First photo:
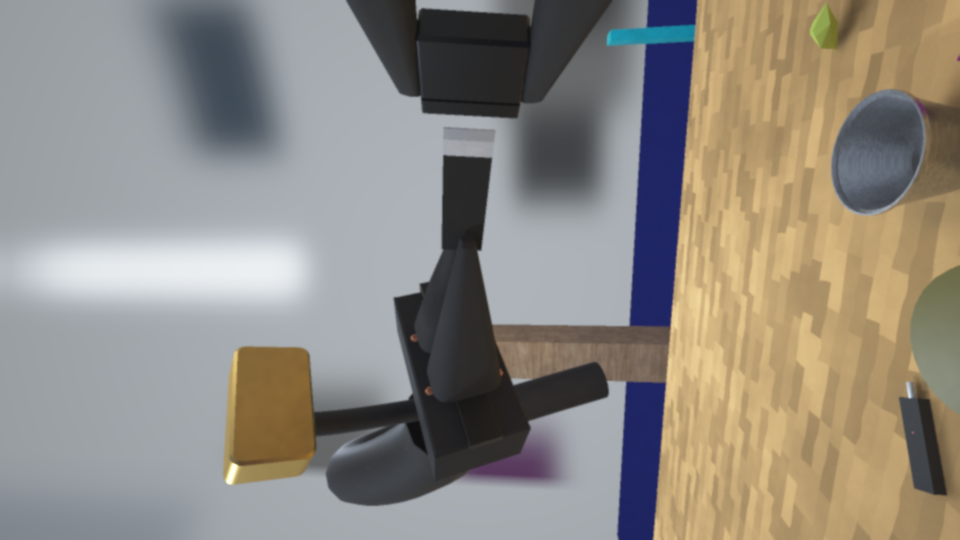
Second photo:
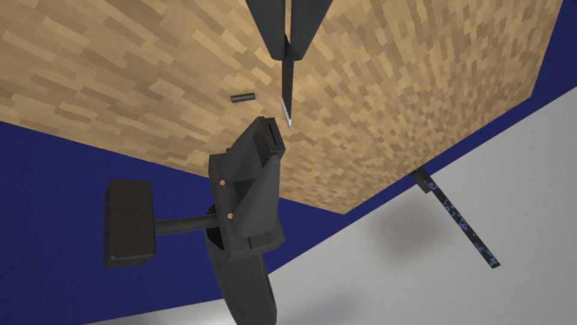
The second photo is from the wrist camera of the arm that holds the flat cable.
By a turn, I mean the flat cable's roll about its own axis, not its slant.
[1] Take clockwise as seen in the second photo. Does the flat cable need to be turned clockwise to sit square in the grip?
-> Yes
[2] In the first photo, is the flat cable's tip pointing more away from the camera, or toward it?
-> Toward
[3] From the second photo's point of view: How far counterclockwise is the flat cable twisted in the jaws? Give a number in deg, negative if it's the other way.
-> 17
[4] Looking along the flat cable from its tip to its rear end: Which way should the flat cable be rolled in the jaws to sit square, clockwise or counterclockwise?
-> Counterclockwise
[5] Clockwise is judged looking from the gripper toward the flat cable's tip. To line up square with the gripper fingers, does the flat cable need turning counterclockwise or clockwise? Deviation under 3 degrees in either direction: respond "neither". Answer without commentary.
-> Clockwise
